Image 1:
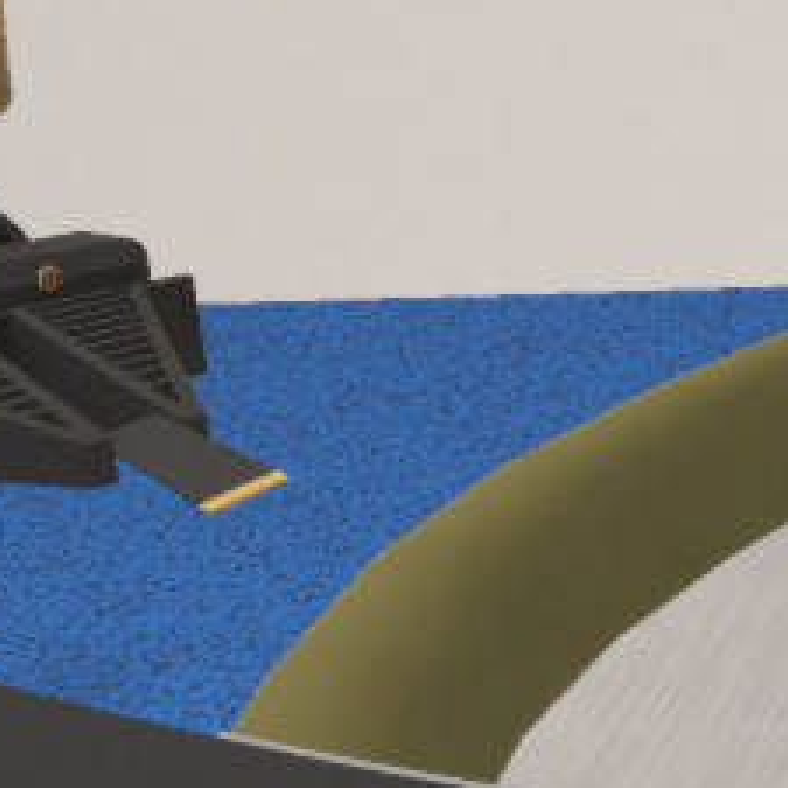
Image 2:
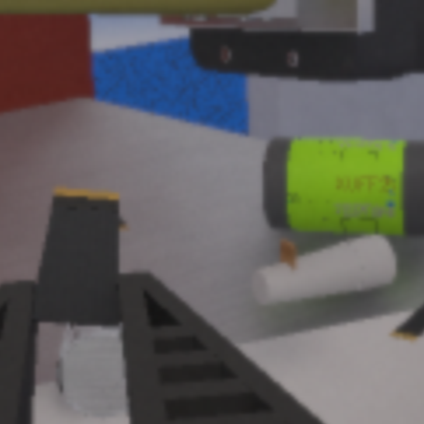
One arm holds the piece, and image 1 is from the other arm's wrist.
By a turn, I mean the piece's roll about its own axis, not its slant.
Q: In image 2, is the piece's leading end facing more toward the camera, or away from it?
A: Away

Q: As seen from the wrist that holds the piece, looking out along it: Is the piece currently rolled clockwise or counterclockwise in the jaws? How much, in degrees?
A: Clockwise, 8°

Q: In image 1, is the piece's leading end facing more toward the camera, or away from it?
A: Toward

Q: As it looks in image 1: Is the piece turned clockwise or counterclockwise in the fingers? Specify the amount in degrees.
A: Counterclockwise, 8°
